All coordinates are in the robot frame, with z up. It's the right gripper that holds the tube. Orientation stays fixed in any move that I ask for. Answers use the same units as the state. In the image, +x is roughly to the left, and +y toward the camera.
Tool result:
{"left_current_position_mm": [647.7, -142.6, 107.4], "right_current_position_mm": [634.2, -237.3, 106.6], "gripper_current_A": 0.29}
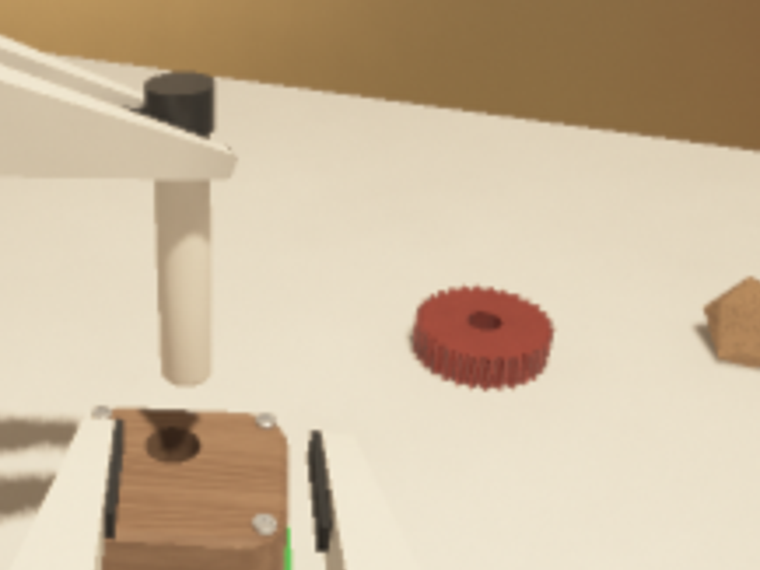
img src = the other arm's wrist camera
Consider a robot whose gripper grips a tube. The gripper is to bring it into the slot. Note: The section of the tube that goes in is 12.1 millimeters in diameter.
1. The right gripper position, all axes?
[634.2, -237.3, 106.6]
